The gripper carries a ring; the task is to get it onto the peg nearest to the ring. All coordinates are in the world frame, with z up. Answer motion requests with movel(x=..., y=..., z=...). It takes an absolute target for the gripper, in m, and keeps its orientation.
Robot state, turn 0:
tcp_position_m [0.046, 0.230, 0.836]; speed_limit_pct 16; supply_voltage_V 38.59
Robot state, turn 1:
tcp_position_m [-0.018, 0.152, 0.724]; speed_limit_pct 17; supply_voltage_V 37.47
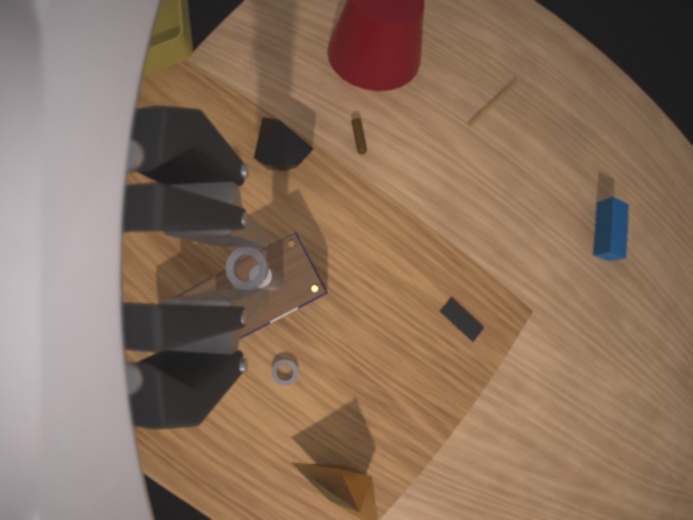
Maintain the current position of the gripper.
movel(x=-0.018, y=0.152, z=0.724)
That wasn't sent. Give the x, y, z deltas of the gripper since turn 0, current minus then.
[-0.064, -0.078, -0.112]
